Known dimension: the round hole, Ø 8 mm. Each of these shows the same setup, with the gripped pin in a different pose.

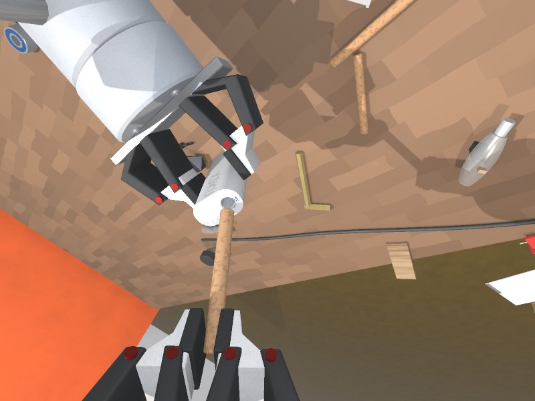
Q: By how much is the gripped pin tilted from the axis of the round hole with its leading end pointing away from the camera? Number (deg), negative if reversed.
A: -33
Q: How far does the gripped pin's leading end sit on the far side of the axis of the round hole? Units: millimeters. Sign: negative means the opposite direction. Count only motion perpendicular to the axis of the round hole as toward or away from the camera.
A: +1.7
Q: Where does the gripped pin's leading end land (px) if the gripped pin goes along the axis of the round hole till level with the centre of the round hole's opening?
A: [228, 206]
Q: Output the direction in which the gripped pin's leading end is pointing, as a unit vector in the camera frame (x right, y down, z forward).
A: [0.04, -0.91, 0.41]

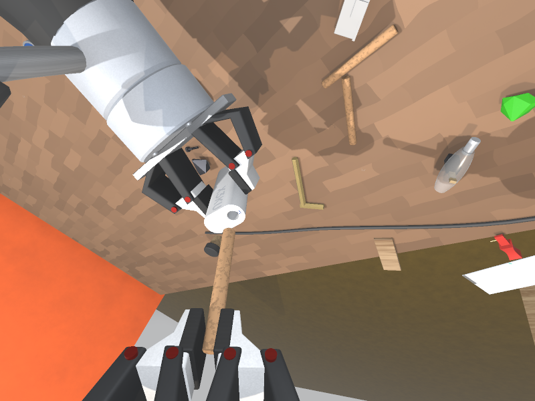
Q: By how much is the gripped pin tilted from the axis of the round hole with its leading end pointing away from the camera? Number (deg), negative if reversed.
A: -8
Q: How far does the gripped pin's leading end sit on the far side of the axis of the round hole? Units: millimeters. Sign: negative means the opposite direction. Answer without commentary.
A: -3.5
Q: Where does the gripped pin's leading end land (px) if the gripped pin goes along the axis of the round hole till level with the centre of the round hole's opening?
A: [232, 211]
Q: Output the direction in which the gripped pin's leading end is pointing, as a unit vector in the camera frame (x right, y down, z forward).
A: [0.02, -0.68, 0.73]

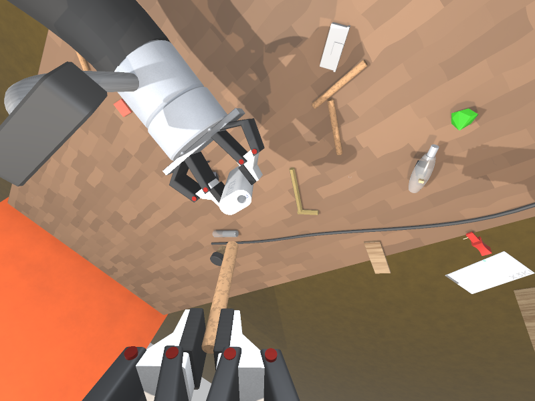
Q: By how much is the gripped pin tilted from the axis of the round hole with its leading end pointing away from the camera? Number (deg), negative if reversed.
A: -3
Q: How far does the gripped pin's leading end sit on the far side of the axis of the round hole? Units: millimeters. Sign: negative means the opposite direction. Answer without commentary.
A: -4.7
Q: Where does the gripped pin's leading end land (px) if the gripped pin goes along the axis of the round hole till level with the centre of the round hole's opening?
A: [242, 194]
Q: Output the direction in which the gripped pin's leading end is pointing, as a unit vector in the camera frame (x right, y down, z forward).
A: [0.04, -0.52, 0.86]

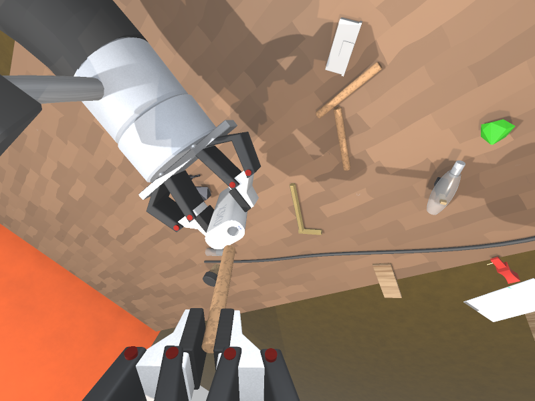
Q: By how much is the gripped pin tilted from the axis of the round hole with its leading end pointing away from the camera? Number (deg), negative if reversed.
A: 0
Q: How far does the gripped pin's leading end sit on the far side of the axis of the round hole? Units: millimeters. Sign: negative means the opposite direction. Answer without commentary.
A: 0.0
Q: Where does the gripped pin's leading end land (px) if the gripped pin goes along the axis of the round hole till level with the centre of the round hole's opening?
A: [233, 231]
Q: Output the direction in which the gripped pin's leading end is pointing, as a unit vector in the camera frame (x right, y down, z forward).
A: [0.00, -0.47, 0.88]

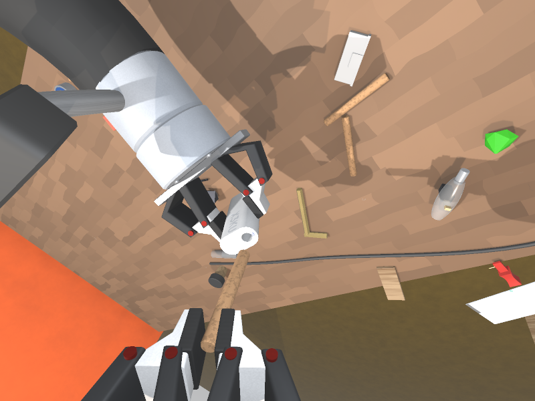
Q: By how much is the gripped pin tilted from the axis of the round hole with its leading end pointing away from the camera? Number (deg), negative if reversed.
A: +2
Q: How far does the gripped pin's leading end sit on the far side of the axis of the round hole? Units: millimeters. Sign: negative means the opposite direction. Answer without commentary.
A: -5.0
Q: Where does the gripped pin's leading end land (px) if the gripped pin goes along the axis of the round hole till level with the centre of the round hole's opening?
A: [246, 232]
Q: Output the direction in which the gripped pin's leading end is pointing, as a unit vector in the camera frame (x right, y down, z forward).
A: [0.15, -0.41, 0.90]
